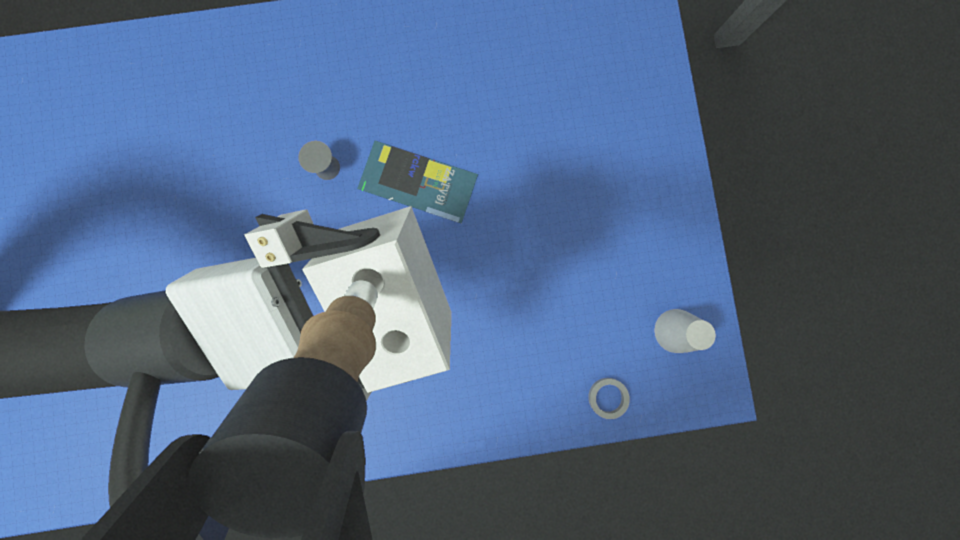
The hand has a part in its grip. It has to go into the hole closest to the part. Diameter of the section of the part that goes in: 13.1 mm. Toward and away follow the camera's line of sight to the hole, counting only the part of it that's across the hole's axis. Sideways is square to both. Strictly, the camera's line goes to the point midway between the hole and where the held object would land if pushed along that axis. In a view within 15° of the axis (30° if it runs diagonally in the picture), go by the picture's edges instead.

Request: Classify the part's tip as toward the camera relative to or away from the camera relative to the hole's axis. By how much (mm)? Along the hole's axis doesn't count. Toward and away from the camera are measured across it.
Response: 0.0 mm
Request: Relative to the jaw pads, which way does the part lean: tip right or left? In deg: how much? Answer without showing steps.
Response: 0.0 degrees
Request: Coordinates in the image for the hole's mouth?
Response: (368, 282)
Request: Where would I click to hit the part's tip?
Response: (362, 293)
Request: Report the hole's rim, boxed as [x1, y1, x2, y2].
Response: [353, 268, 383, 295]
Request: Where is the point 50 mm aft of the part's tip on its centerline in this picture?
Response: (328, 365)
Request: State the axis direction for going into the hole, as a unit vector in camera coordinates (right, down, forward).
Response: [-0.05, -0.40, 0.92]
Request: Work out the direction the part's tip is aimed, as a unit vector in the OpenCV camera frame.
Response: [-0.05, -0.40, 0.92]
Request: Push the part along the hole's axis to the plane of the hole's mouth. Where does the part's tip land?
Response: (368, 282)
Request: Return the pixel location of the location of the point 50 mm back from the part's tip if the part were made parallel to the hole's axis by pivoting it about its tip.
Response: (328, 365)
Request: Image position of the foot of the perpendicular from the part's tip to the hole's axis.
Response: (362, 293)
